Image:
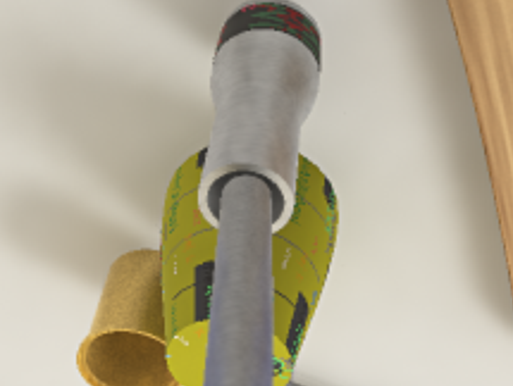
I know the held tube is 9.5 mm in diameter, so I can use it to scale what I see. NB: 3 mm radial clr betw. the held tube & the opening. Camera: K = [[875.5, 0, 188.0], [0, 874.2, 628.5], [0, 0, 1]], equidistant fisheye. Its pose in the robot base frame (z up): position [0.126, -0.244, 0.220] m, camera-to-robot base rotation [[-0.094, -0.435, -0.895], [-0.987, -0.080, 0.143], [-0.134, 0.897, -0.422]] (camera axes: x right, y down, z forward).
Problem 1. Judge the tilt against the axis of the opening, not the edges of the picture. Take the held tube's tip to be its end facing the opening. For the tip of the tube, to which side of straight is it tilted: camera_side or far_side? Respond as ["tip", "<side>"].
["tip", "far_side"]

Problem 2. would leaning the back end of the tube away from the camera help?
yes

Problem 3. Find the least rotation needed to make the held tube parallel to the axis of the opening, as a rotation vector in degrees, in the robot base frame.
[-5, -12, 0]

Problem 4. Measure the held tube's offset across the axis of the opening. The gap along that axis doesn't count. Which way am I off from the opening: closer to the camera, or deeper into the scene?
Closer to the camera.

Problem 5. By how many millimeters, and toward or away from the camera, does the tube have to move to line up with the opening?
5 mm away from the camera.

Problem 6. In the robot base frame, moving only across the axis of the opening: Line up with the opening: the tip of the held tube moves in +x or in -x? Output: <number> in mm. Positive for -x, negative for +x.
+5

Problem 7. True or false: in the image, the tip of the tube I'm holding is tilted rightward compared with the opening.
False

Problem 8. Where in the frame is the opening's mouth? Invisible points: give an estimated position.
(245, 201)

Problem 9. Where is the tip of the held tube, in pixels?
(246, 197)

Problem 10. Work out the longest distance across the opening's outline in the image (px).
78

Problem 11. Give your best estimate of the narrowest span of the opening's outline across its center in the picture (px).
60

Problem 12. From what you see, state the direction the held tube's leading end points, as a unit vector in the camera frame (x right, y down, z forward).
[0.07, -0.80, 0.60]

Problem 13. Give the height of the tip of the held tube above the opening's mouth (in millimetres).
5

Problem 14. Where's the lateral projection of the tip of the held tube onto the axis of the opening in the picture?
(243, 217)

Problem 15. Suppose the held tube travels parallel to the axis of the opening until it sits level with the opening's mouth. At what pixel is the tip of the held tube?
(248, 182)

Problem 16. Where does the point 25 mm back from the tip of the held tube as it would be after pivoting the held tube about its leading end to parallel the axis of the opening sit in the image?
(233, 281)
